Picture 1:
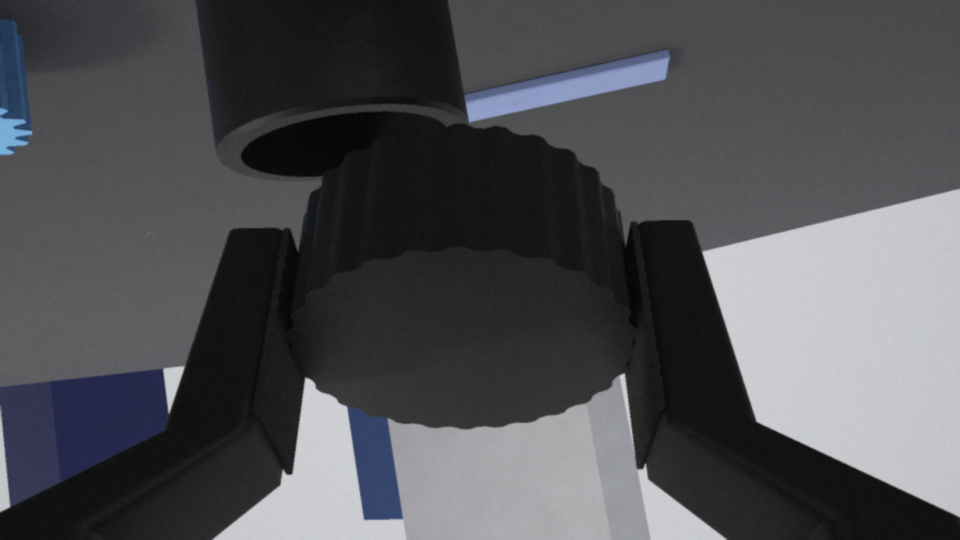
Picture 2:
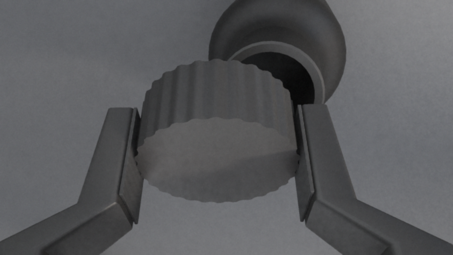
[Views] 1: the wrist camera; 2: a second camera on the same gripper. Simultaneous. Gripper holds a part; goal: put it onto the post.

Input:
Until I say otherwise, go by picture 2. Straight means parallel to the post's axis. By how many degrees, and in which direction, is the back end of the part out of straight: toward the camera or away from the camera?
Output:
27°, away from the camera

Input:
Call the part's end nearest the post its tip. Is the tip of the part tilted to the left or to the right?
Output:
The tip is tilted to the left.

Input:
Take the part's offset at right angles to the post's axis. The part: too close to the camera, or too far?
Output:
Too far

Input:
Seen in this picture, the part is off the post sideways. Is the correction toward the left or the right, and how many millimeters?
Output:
Toward the right, 10.3 mm
